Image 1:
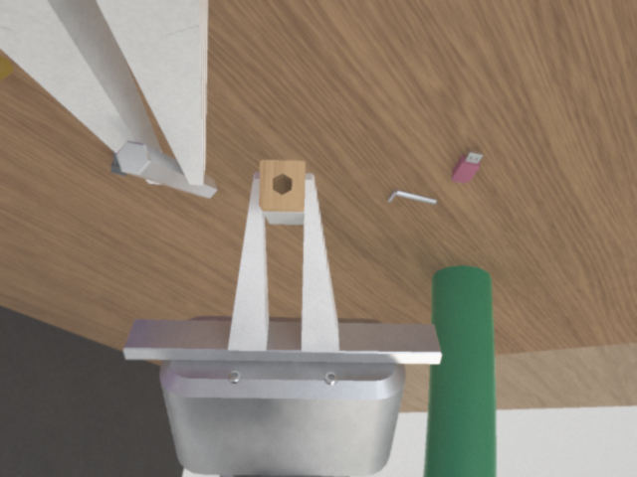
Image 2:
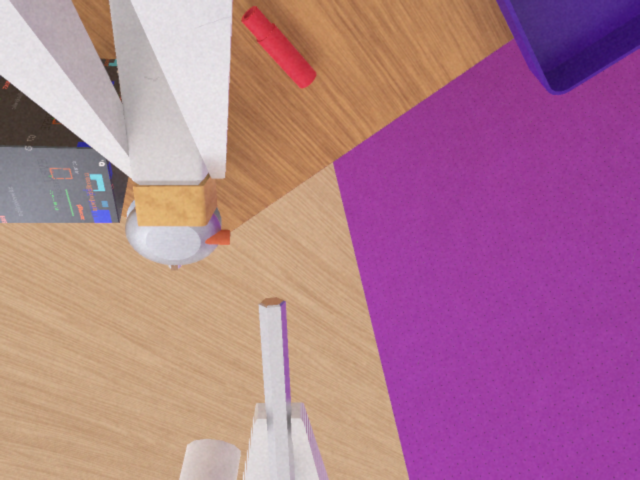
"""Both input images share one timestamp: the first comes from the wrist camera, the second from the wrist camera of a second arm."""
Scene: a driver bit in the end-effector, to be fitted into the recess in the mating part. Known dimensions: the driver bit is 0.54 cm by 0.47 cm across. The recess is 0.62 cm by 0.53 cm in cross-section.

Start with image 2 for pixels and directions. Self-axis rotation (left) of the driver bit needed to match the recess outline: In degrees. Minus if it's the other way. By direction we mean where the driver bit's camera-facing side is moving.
-20
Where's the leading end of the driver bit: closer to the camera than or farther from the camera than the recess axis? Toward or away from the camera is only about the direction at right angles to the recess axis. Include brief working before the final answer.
Tip at (272, 301), recess at (179, 214)
Gap along the axis ≈ 16.6 mm
Pushed straight in, it lands at (269, 222)
Its miss has a component of 12.1 px closer to the camera
Scale that way ≈ 1.65 px/mm
Offset = 12.1 / 1.65 = 7.3 mm
Final answer: Closer
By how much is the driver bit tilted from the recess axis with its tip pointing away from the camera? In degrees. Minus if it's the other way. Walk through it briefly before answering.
Tip at (272, 301)
30 mm back along its center line: (279, 432)
If it were straight, that would be at (276, 424)
The difference has a component of 9.1 px closer to the camera
At about 3.19 px/mm, that's 9.1 / 3.19 = 2.9 mm
Its back end leans asin(2.9 / 30) = 6° that way, so its tip points farther from the camera
Final answer: 6
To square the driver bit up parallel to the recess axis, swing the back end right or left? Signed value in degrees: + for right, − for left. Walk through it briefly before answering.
Tip at (272, 301)
30 mm back along its center line: (279, 432)
If it were straight, that would be at (276, 424)
The difference has a component of 2.2 px right
At about 4.65 px/mm, that's 2.2 / 4.65 = 0.5 mm
Its back end leans asin(0.5 / 30) = 1° that way, so its tip points left
Final answer: -1
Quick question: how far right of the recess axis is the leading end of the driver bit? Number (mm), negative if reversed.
16.7
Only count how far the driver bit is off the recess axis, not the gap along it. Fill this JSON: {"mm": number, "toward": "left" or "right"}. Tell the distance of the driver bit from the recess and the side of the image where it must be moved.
{"mm": 16.7, "toward": "left"}
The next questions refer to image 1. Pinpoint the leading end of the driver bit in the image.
(206, 187)
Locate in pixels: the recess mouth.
(282, 184)
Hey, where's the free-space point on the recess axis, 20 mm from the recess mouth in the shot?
(279, 168)
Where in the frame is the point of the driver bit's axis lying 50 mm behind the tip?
(134, 158)
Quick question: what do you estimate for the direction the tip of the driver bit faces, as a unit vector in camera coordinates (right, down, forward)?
[0.00, -0.01, 1.00]
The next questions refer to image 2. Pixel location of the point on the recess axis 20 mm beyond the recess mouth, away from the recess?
(188, 306)
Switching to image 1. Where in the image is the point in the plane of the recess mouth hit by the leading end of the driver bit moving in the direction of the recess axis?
(217, 198)
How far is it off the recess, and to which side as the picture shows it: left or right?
17.7 mm to the left
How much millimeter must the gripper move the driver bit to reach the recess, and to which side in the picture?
17.7 mm to the right
